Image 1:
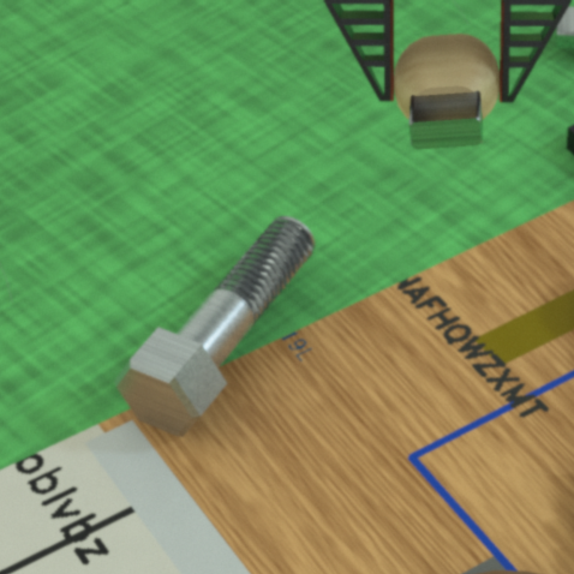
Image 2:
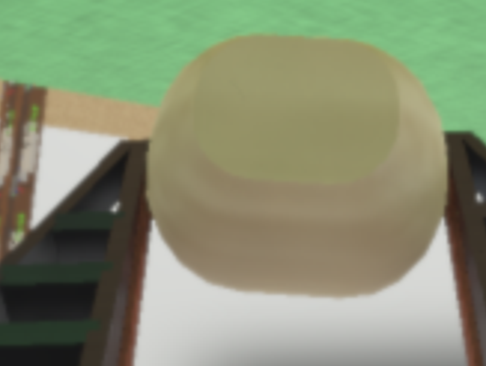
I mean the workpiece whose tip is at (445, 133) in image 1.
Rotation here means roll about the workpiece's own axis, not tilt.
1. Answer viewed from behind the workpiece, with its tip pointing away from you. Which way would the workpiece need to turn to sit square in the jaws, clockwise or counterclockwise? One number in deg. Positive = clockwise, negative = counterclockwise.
-5
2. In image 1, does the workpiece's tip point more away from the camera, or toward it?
Toward
